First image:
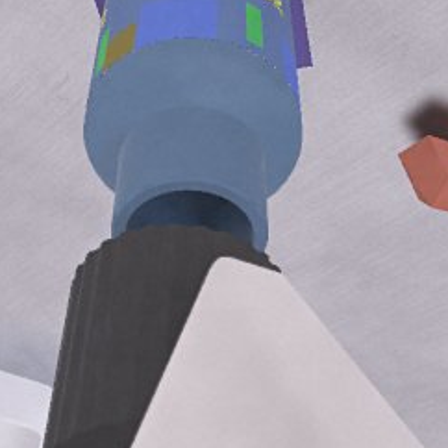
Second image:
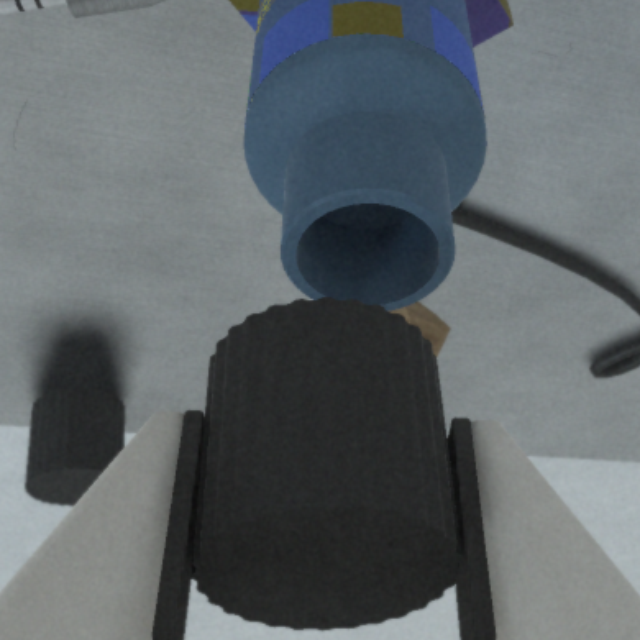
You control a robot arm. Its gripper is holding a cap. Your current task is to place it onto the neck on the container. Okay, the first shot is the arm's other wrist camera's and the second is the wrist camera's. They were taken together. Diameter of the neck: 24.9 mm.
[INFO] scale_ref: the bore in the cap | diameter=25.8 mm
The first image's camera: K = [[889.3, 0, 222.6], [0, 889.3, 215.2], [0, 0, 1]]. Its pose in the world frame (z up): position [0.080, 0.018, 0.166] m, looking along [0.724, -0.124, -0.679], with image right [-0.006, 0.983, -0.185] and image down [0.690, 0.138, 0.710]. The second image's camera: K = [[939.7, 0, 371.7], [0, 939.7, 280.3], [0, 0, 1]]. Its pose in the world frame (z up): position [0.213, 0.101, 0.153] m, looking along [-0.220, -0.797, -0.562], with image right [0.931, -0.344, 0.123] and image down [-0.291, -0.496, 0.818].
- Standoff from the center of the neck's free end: 18 mm
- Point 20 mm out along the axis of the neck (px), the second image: [370, 368]
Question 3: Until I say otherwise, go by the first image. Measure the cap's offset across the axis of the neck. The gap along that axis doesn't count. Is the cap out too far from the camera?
No
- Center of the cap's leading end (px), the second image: [323, 374]
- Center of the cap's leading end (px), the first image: [180, 298]
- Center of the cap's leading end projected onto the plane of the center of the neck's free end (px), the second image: [325, 273]
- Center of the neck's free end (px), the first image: [189, 237]
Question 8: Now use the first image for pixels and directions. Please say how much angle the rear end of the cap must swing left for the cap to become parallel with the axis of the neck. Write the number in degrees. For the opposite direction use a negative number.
-1
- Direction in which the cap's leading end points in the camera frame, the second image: [-0.05, -0.73, 0.69]
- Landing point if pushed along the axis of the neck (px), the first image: [184, 206]
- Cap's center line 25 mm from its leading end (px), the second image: [327, 550]
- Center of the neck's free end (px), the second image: [368, 257]
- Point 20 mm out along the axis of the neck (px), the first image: [186, 339]
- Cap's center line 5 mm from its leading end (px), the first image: [178, 328]
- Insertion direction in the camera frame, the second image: [-0.02, -0.72, 0.69]
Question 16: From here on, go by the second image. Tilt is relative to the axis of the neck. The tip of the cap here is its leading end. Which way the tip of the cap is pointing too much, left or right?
It points too much to the left.
